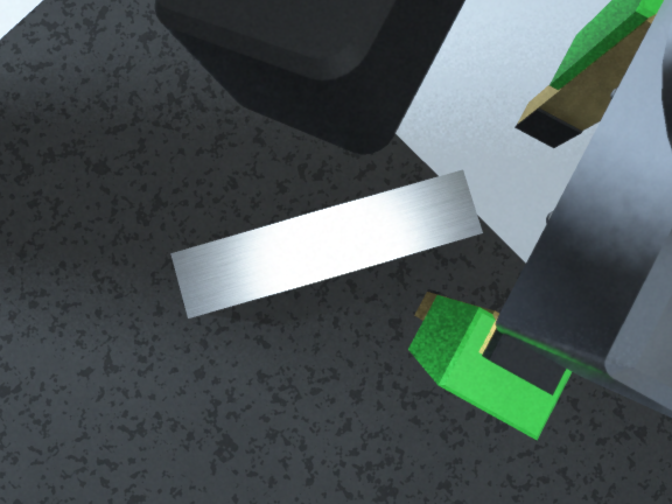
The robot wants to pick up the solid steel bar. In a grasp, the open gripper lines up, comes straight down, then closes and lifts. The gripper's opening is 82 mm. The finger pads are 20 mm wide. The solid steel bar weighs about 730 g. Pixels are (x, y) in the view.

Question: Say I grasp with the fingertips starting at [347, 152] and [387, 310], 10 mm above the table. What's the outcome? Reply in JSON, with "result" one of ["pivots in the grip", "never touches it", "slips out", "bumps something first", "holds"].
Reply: {"result": "holds"}
